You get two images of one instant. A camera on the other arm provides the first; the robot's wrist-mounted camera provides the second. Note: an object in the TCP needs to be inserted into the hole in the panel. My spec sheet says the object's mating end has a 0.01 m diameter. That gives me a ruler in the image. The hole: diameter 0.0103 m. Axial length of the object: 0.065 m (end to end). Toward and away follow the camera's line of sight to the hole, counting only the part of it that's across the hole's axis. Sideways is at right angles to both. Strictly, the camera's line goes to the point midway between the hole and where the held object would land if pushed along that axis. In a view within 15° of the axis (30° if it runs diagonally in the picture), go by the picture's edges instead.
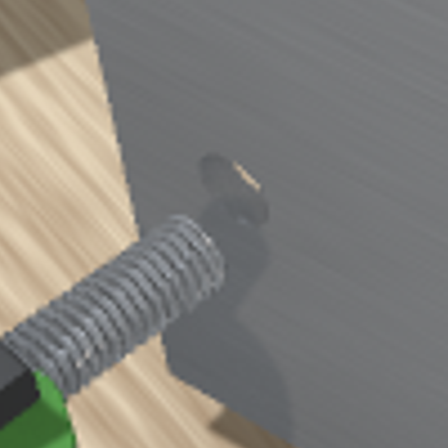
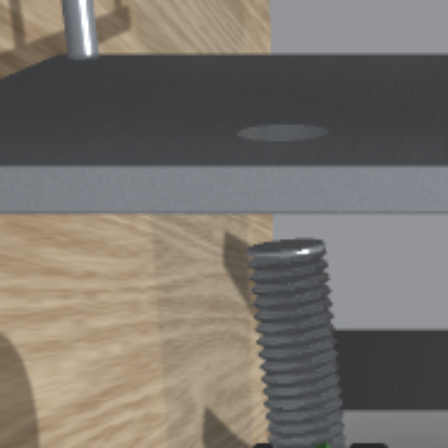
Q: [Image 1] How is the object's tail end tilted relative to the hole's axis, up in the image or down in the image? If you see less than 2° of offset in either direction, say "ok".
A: up

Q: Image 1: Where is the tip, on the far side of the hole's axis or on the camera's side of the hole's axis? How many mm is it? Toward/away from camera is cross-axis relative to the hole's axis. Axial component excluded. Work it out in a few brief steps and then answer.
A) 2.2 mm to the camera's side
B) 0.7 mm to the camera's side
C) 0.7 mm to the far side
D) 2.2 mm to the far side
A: Image 1: tip at (198, 250), hole at (233, 190)
Image 2: tip at (286, 244), hole at (284, 175)
Let g be the gap along the axis, d the offset away from image 1's camera, and s the offset downward in image 1
s ≈ 2.0 mm
In image 1 it looks 7.5 mm out along the axis: 0.88 g + 0.47 d = 7.5
In image 2 it looks -0.3 mm across the axis (right is positive): -0.89 d - 0.45 s = -0.3
Solving: g = 8.9 mm, d = -0.7 mm
Answer: B

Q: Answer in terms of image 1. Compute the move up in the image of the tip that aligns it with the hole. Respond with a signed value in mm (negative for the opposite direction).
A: +2.0
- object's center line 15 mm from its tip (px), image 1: (95, 324)
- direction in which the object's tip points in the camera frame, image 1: [0.68, -0.51, 0.52]
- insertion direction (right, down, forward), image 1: [0.59, -0.61, 0.53]
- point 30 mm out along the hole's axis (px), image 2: (297, 412)
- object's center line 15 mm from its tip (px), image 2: (299, 364)
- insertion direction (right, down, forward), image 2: [0.00, -0.91, -0.41]
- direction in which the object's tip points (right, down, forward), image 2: [-0.07, -0.95, -0.30]
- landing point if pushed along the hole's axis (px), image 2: (282, 171)
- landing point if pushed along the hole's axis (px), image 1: (248, 201)

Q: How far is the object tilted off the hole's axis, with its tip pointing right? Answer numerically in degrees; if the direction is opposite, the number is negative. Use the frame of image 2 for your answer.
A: -3

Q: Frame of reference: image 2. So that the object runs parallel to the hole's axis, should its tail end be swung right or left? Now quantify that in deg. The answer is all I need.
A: left, 3°
